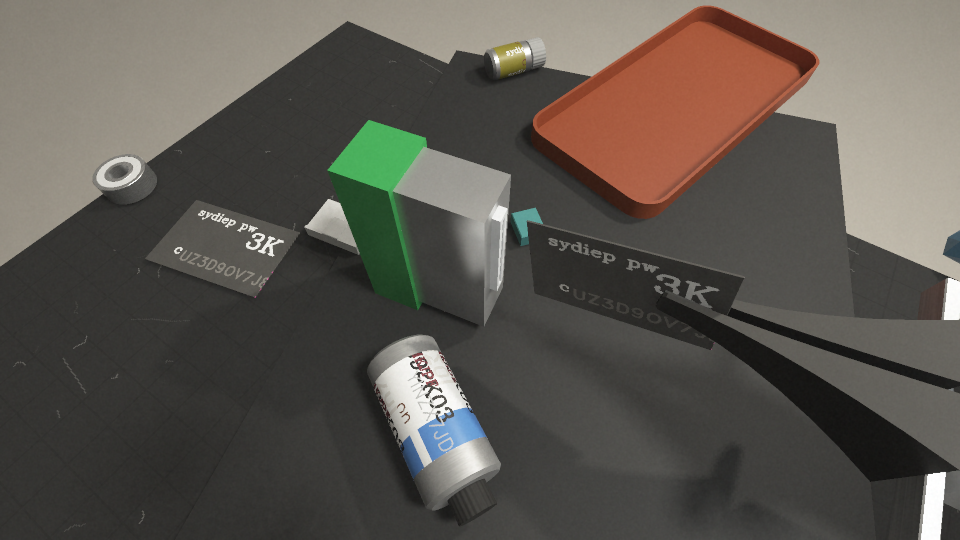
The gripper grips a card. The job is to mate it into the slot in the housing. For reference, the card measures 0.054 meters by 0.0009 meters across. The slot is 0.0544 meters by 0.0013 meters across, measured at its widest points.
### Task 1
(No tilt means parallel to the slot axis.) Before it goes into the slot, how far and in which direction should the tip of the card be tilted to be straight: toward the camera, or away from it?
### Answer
10° toward the camera

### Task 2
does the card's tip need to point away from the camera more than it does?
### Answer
no

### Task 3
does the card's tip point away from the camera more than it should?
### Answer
yes

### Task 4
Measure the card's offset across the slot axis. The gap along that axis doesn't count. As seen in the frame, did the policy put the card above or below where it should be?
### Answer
Above

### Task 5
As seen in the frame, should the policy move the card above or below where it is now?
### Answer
Below

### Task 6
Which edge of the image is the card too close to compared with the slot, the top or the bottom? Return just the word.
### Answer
top

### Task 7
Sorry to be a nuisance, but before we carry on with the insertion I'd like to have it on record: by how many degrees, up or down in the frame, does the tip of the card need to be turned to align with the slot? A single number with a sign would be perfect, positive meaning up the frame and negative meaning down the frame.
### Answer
+3°
